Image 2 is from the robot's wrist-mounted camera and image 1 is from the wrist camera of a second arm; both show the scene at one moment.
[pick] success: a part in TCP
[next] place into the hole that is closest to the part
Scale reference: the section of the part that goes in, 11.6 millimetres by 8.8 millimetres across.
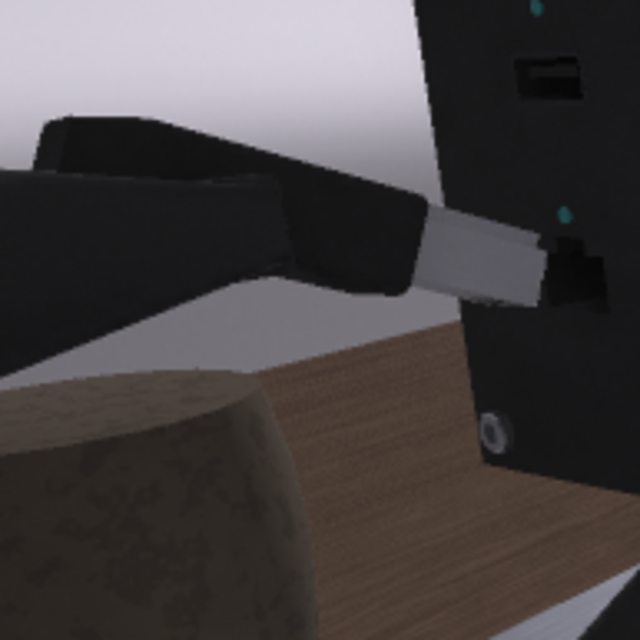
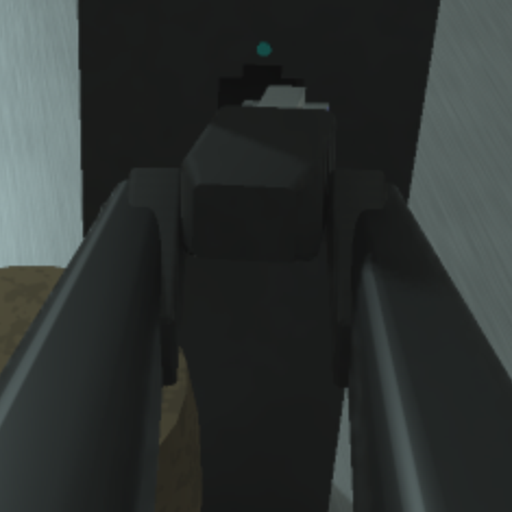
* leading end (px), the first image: (520, 279)
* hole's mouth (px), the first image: (575, 283)
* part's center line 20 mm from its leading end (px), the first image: (348, 235)
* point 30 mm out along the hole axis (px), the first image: (346, 330)
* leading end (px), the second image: (286, 125)
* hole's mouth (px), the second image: (260, 98)
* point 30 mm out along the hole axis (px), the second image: (271, 234)
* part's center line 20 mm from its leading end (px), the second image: (271, 159)
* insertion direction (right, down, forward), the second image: [-0.04, -0.60, 0.80]
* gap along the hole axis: 9.6 mm
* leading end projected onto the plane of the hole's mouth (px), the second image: (282, 85)
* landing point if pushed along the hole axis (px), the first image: (588, 266)
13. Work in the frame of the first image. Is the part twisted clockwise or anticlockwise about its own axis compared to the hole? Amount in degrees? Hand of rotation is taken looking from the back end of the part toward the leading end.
3 deg anticlockwise
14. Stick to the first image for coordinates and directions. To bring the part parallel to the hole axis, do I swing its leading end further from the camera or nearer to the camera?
further
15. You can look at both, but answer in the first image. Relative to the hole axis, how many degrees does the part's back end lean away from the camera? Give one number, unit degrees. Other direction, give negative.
7
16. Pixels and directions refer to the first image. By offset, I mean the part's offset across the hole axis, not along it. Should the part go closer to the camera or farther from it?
Farther
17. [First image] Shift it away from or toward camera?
Away
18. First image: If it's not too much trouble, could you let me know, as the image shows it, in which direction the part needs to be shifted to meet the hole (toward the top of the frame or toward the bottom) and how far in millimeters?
Toward the bottom of the frame, 1.7 mm
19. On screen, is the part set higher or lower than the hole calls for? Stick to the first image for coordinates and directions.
higher
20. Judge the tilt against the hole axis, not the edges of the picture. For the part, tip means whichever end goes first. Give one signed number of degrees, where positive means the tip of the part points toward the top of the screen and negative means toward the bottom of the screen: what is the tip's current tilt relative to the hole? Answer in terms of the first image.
-25
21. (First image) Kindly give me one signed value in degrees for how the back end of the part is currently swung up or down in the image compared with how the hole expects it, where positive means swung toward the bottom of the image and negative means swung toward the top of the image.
-25°
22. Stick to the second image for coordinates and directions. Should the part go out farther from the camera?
Yes
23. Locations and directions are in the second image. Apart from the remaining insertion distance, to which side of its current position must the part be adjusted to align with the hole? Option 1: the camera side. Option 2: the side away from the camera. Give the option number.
2
